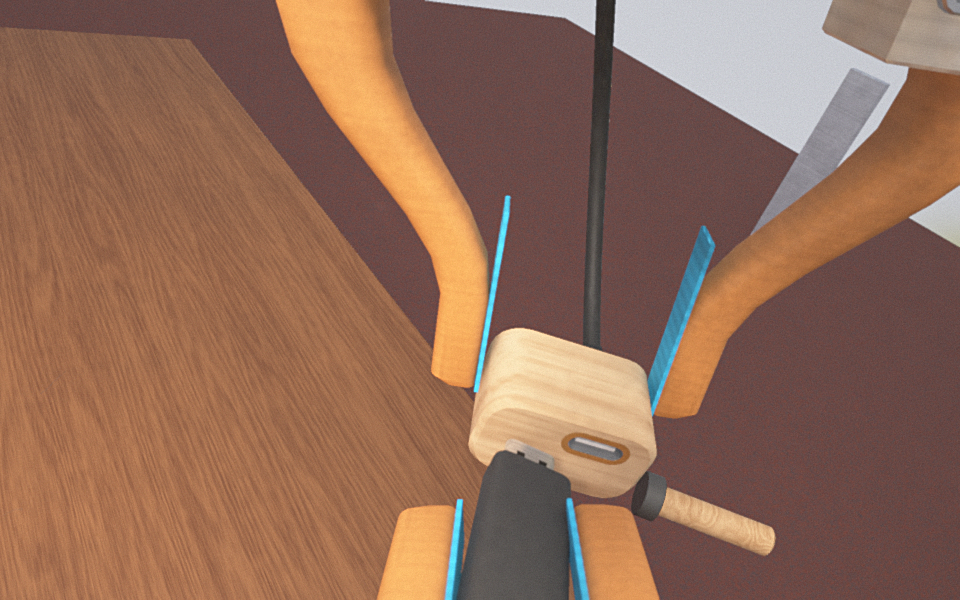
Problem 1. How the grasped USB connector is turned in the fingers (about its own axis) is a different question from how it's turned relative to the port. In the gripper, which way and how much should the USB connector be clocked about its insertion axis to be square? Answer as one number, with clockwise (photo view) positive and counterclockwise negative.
-25°

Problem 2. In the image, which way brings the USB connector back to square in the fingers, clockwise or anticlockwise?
anticlockwise

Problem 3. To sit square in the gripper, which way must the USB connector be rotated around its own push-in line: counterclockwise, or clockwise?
It must be rotated counterclockwise, by 25 degrees.

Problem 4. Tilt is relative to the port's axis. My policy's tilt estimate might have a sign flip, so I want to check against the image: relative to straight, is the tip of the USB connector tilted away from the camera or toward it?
The tip is tilted away from the camera.

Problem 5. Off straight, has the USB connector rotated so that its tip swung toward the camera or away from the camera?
Away from the camera

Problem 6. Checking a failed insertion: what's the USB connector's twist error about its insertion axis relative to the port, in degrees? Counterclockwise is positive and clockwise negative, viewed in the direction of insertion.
-3°

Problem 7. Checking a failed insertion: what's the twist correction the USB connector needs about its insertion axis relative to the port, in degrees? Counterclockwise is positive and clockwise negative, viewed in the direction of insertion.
3°

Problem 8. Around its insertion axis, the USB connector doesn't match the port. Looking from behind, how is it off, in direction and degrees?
Clockwise by 3°

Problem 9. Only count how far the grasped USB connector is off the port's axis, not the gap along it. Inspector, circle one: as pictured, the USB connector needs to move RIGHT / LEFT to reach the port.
Right

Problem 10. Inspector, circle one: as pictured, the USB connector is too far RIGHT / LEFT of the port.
Left

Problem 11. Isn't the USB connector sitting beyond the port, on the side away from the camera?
No
